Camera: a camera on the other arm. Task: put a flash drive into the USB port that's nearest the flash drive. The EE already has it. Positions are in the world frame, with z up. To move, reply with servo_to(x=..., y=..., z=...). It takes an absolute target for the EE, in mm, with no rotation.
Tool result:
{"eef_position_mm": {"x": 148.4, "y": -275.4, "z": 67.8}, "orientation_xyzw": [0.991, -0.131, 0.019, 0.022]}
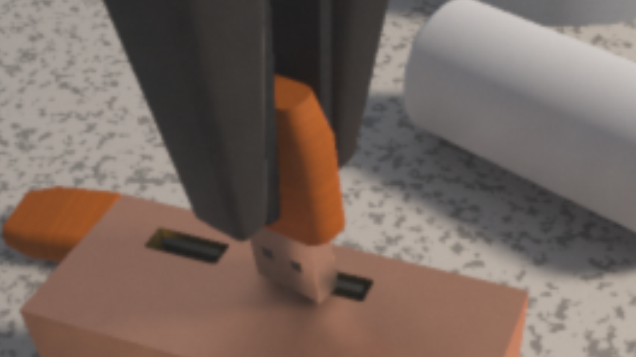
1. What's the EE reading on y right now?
-275.4

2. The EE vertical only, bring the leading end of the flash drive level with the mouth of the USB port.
servo_to(x=148.4, y=-275.4, z=67.3)
